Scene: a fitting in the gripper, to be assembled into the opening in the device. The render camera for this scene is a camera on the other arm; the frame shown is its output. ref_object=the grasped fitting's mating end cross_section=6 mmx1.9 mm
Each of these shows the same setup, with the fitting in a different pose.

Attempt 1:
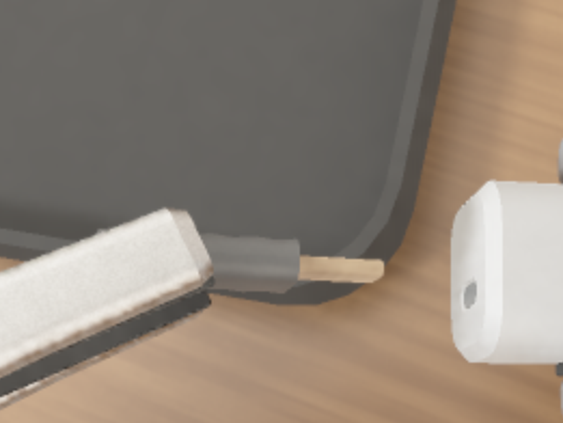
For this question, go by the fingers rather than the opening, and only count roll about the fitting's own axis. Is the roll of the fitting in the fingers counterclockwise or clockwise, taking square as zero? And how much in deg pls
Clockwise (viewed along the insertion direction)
0.0°
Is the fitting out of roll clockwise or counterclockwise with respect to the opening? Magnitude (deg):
0.0°
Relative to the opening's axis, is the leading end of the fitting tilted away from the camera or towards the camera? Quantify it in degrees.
6.2° away
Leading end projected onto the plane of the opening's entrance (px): (468, 274)

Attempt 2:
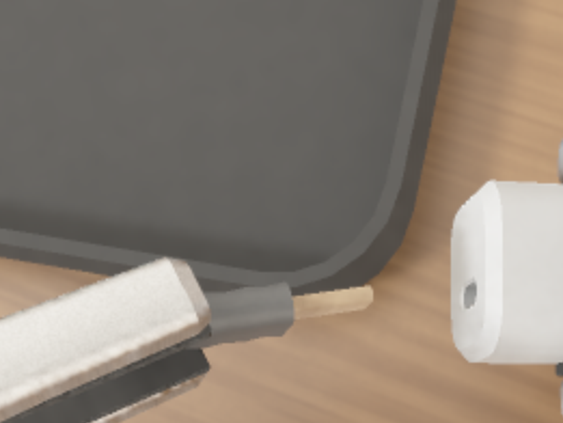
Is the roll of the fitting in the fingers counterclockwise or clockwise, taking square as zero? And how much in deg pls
7.6° clockwise
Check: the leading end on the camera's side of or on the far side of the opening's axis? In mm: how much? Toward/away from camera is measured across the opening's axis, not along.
3.8 mm to the far side
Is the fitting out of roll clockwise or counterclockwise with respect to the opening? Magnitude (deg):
3.7° counterclockwise
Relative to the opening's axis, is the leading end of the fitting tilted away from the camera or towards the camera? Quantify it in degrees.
7.4° away
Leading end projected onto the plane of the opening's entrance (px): (460, 300)

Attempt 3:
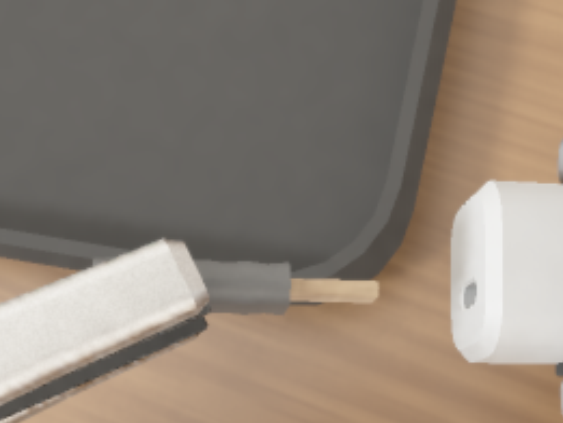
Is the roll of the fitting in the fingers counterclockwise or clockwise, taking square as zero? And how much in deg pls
0.0°
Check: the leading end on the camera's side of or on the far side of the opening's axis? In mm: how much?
0.0 mm
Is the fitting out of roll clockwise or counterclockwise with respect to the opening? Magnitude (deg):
0.0°
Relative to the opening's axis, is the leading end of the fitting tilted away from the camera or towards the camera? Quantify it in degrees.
0.0°
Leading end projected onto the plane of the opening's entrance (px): (468, 294)

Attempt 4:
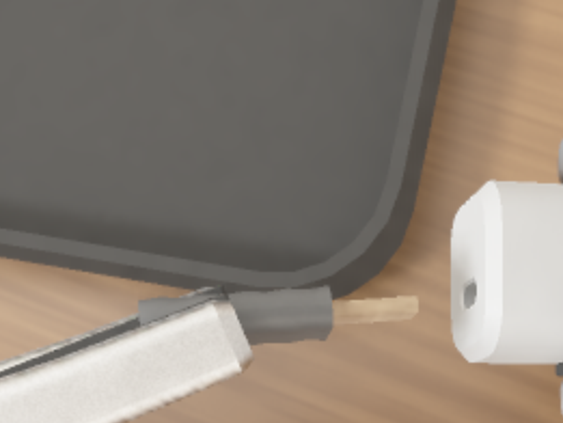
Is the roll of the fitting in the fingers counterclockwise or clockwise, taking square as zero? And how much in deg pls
17.2° counterclockwise
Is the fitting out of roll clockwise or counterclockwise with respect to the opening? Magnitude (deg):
3.4° counterclockwise
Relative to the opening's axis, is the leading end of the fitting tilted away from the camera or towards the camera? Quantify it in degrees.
0.1° towards
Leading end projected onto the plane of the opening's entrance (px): (468, 309)
